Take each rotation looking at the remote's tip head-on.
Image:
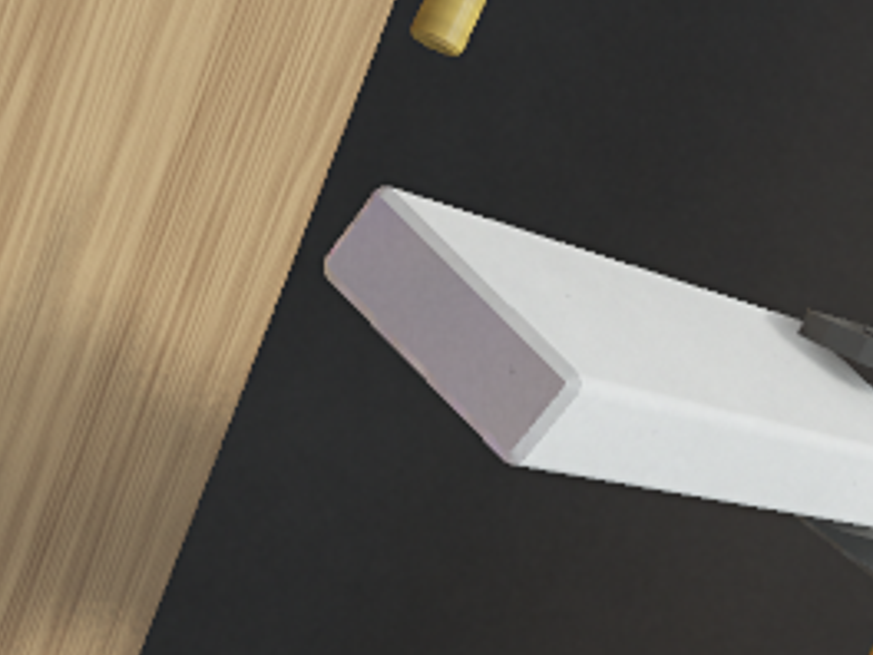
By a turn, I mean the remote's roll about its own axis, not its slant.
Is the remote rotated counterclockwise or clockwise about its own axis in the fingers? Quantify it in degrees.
Clockwise, 17 deg
